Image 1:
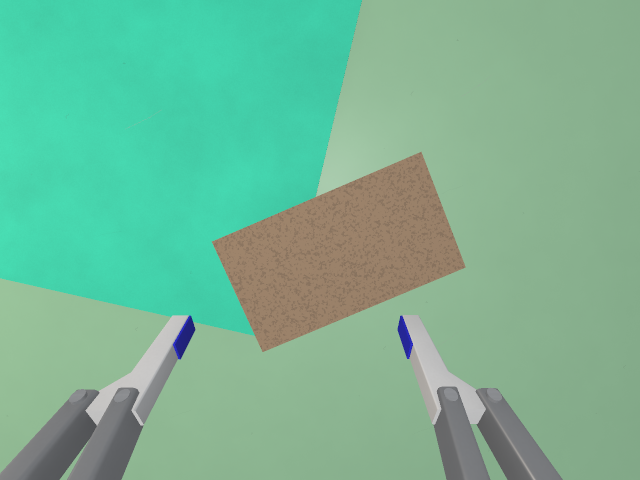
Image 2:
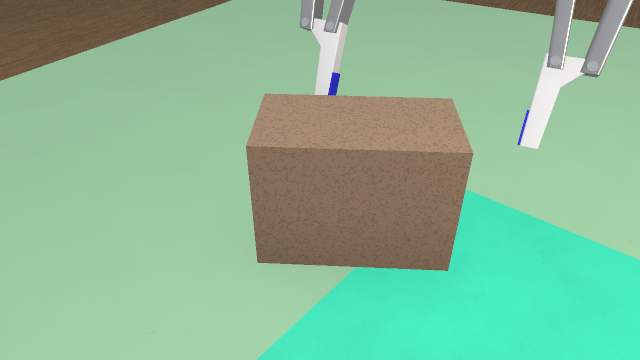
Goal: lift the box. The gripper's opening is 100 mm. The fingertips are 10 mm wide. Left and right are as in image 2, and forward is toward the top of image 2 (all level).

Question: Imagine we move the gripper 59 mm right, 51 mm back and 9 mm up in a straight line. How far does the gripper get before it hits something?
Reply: About 24 mm
